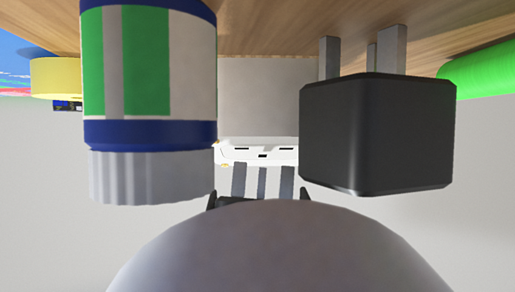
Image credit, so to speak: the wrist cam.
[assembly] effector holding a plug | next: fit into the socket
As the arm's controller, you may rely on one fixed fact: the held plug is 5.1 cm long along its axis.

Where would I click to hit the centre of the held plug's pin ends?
[263, 165]

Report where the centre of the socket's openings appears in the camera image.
[263, 152]

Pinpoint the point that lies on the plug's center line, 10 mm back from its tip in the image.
[261, 186]

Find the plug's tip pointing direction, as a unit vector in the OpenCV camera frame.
[0.08, -0.98, 0.17]

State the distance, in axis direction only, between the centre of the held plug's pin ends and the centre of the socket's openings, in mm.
7.9 mm

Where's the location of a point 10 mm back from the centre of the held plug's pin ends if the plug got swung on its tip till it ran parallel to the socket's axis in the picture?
[263, 186]

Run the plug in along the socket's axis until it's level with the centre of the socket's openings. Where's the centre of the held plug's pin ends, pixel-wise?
[263, 150]

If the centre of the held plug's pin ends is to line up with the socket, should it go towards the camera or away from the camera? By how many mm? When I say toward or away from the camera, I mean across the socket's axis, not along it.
Unclear from this view: probably between 1.0 mm away and 11.0 mm away. I'd look again from closer, or from another side.

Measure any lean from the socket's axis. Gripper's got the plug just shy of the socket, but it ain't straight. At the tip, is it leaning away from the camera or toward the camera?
Toward

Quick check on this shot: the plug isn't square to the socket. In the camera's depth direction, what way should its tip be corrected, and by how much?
Away from the camera, 4°
